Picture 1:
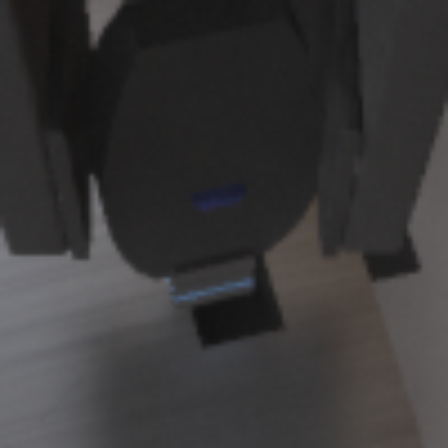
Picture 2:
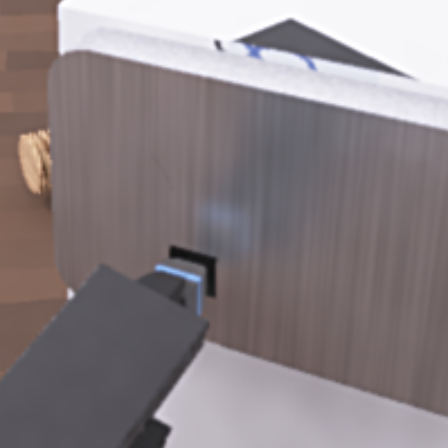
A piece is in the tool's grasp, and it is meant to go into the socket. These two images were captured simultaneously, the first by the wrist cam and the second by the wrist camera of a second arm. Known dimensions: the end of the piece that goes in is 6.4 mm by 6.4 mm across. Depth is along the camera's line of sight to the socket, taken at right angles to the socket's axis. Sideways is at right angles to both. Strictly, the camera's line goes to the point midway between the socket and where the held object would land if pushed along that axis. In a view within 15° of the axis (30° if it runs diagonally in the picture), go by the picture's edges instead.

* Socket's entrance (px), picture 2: (192, 271)
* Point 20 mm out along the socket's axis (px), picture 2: (131, 353)
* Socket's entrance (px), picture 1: (232, 300)
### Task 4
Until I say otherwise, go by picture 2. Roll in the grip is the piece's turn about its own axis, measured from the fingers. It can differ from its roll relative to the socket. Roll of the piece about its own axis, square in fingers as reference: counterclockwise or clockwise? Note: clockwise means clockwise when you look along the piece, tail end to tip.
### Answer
Counterclockwise
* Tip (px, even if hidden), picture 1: (203, 276)
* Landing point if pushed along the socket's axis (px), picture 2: (200, 261)
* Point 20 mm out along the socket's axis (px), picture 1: (236, 190)
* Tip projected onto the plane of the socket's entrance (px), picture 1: (203, 294)
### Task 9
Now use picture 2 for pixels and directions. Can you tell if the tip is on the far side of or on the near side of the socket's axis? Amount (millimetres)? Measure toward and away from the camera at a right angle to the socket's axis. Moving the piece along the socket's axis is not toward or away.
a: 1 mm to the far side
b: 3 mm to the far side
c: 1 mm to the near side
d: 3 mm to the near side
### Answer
d
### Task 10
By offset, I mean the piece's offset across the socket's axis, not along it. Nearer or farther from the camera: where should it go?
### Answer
farther
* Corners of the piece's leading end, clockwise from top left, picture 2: (176, 258), (204, 266), (204, 291), (175, 283)
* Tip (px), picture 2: (190, 274)
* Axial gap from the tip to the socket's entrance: 4 mm
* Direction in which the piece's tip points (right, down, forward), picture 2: [0.50, -0.47, 0.73]
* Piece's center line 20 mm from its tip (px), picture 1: (204, 158)
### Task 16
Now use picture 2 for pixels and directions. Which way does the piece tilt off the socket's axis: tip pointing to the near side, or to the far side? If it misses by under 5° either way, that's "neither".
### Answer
neither
